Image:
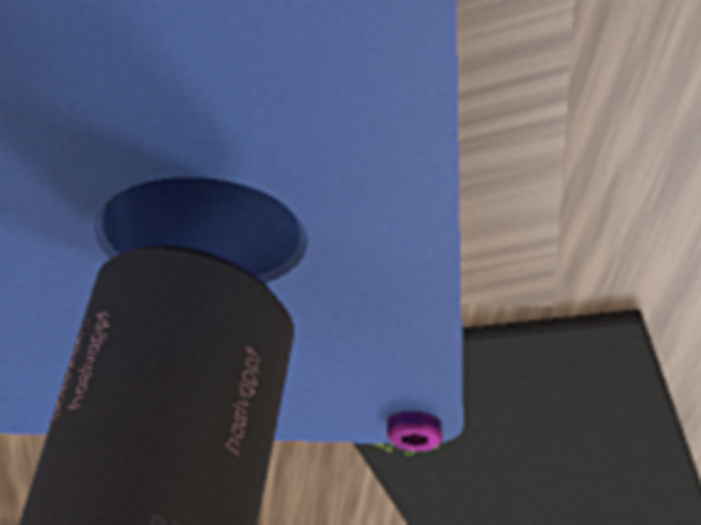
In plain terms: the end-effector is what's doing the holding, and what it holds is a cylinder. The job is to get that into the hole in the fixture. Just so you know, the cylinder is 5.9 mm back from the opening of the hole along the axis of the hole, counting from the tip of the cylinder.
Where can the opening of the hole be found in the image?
(200, 237)
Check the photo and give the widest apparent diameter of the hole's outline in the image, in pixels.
200 px
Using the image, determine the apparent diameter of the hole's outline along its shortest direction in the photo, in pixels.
106 px
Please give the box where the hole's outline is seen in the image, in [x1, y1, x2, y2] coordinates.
[100, 181, 300, 287]
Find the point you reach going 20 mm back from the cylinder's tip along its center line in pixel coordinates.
(145, 500)
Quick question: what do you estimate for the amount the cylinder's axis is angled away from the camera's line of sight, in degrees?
61°
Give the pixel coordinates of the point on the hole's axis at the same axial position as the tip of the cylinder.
(197, 291)
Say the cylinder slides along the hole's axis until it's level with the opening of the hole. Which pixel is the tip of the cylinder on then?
(199, 241)
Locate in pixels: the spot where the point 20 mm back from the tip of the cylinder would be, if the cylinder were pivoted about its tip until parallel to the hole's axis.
(187, 509)
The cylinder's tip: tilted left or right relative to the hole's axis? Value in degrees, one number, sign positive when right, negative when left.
11
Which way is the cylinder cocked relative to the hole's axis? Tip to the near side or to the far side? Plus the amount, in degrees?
Far side, 1°
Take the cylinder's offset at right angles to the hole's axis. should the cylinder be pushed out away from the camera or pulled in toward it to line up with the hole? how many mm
pulled in toward the camera, 0.8 mm
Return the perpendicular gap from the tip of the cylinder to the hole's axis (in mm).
0.8 mm
